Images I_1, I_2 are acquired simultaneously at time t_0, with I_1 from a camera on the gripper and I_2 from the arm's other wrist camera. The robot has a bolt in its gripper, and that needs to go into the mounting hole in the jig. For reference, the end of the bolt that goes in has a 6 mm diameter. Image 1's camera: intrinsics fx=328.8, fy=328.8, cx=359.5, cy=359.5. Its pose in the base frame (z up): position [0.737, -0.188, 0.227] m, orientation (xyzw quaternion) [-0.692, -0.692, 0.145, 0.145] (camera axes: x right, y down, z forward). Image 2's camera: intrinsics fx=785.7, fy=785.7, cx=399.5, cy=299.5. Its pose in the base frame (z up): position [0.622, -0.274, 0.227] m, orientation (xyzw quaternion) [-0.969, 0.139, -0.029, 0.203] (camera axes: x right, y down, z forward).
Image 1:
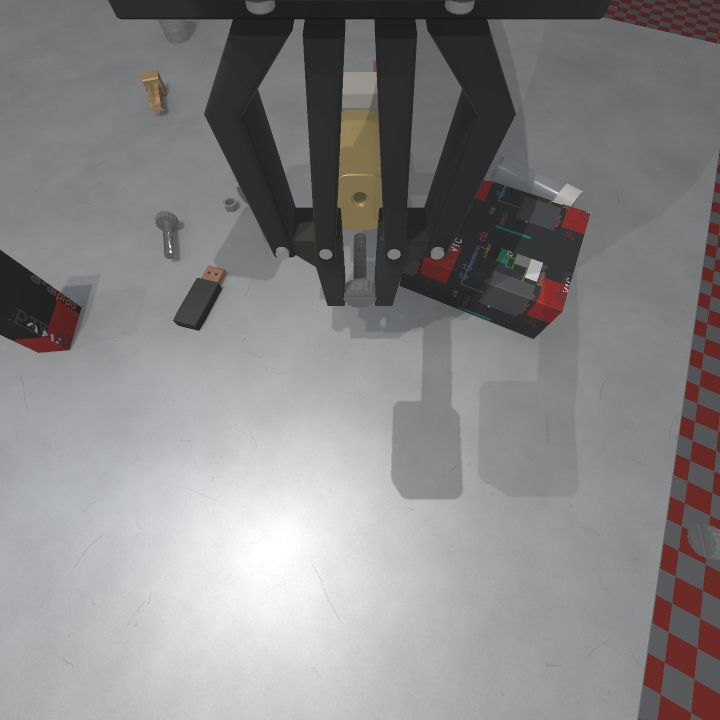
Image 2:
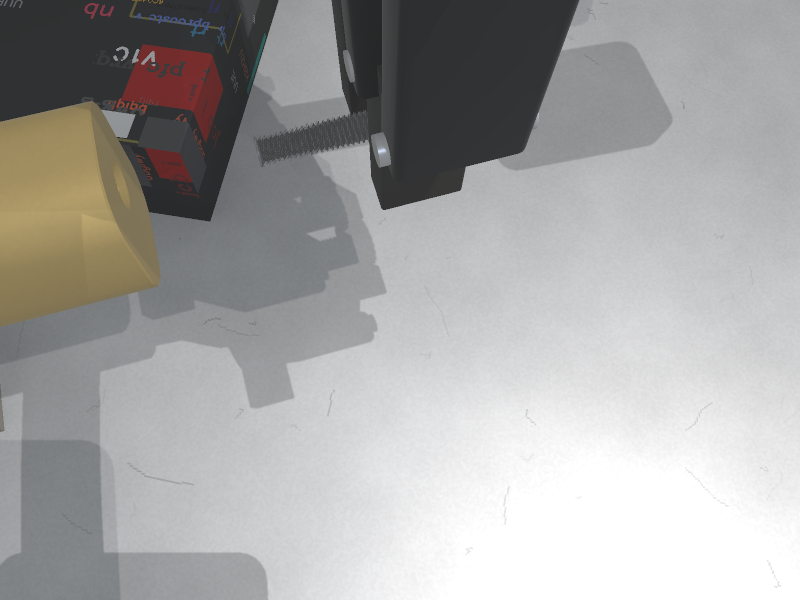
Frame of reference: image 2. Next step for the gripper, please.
It's lined up and straight, so guide it straight in.

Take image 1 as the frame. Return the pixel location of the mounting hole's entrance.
(359, 199)

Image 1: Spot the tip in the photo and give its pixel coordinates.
(359, 236)

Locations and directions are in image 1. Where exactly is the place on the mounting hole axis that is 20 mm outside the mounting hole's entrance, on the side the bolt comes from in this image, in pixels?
(359, 229)

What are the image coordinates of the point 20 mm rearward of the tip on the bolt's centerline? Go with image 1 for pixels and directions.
(359, 270)

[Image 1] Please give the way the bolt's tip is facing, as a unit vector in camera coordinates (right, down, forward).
[0.00, -0.92, 0.40]

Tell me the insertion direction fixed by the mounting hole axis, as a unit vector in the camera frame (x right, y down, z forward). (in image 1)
[0.00, -0.92, 0.40]

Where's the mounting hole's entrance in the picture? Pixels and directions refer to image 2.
(121, 184)

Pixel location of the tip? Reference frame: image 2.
(257, 152)

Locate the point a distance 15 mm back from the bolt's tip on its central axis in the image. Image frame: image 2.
(336, 133)

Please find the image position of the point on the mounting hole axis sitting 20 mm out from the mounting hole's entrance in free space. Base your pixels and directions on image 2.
(231, 158)

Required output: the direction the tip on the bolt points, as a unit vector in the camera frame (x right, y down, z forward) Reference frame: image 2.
[-0.96, 0.26, -0.11]

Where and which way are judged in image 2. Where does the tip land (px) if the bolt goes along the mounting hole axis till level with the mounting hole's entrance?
(121, 185)

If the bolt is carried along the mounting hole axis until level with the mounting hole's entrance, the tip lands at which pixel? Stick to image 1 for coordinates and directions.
(359, 199)

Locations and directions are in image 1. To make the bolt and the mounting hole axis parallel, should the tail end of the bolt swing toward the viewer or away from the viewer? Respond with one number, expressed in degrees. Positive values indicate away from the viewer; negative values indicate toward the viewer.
0
